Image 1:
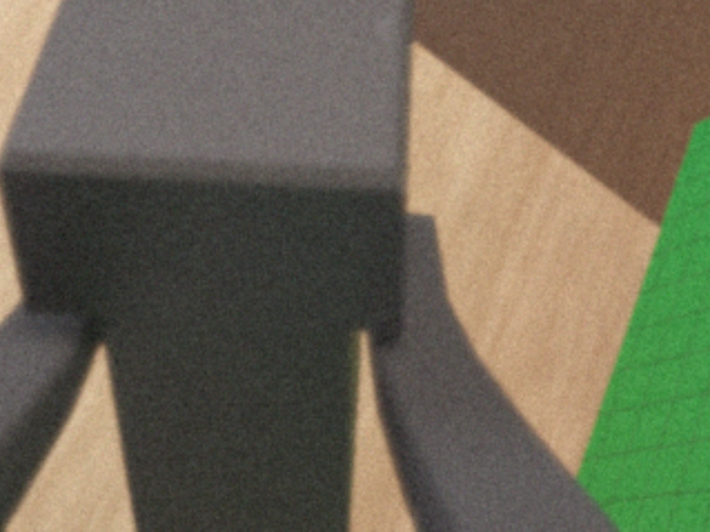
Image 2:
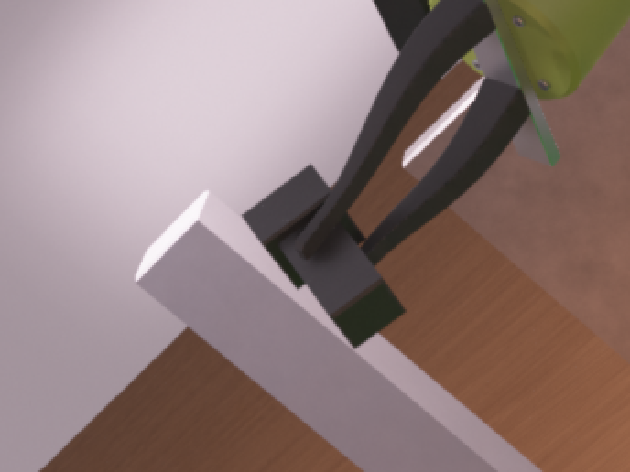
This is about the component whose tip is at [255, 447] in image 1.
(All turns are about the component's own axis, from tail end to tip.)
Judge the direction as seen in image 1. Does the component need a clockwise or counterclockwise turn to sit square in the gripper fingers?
Counterclockwise

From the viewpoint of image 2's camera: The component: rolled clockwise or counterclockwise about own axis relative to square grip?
Counterclockwise

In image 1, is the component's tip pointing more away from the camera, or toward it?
Away
